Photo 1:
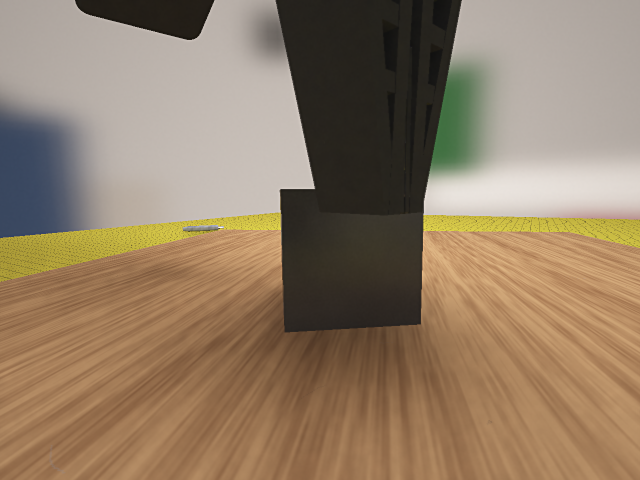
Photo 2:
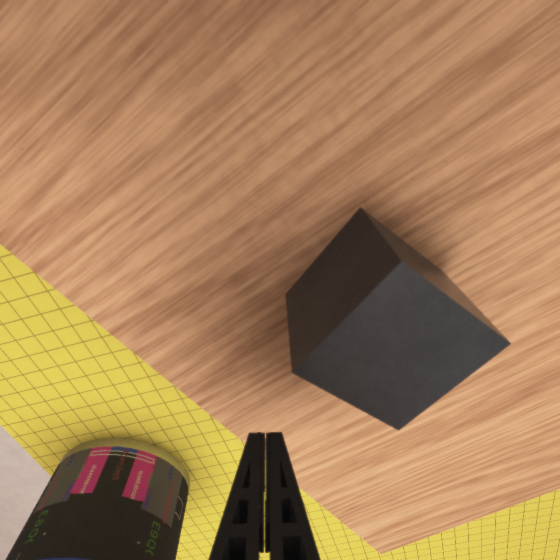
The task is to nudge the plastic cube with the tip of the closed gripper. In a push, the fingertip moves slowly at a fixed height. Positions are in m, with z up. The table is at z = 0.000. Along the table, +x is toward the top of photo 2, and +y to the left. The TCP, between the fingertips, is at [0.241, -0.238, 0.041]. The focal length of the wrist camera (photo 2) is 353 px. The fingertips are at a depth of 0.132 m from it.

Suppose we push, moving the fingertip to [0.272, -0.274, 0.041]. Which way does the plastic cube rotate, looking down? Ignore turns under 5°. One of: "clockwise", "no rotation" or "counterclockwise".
counterclockwise
